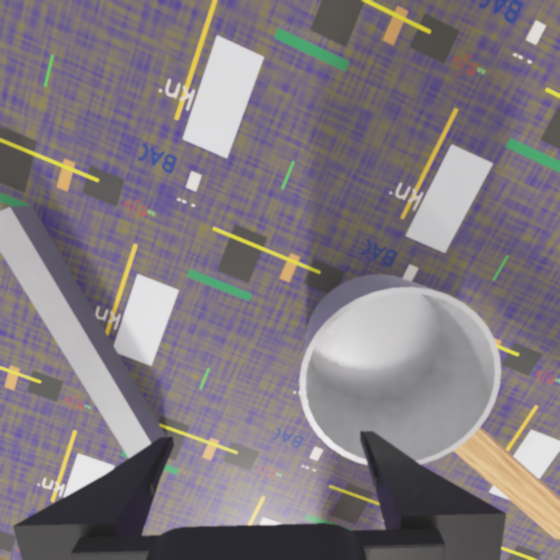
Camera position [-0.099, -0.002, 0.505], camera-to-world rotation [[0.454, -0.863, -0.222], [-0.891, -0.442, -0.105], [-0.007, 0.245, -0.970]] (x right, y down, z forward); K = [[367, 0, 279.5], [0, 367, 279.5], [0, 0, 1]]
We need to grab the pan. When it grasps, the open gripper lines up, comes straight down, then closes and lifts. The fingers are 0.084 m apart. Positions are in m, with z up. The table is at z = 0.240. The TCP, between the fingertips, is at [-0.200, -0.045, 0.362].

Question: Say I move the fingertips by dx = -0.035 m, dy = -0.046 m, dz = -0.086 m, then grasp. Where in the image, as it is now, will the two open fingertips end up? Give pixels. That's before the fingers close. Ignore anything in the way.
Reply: [248, 423] and [366, 420]

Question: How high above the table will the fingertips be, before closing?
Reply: 0.037 m

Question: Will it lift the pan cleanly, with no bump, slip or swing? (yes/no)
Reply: no
